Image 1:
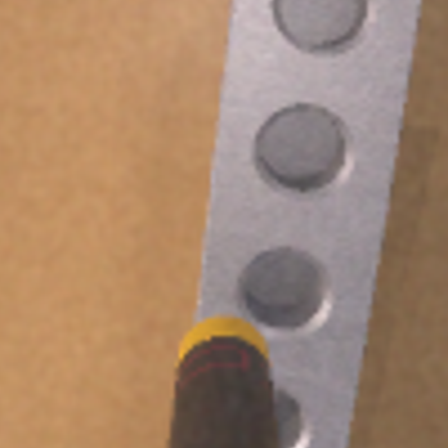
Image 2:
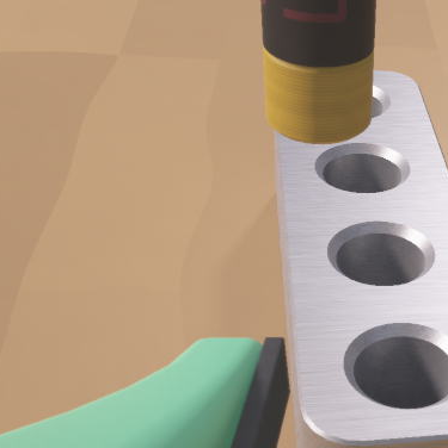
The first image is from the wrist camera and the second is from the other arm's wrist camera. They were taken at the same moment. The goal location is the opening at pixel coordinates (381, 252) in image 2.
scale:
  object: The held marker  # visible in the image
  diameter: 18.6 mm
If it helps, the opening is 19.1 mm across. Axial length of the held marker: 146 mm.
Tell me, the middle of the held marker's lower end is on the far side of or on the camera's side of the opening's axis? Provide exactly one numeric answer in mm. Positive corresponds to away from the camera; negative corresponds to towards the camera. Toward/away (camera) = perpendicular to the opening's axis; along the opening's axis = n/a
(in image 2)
-7.7
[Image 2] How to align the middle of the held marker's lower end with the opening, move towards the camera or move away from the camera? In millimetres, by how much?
7.7 mm away
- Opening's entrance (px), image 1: (284, 293)
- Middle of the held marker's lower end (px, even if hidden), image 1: (224, 356)
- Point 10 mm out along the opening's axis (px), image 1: (286, 305)
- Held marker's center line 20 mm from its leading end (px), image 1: (224, 389)
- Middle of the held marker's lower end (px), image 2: (319, 120)
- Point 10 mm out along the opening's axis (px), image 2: (383, 213)
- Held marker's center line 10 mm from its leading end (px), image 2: (319, 68)
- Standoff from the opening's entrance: 34.5 mm
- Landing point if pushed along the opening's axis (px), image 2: (319, 272)
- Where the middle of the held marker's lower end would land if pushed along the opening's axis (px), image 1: (224, 311)
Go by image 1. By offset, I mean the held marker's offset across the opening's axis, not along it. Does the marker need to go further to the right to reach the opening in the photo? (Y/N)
Y
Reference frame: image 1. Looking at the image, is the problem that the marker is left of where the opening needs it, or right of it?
It's left of it.
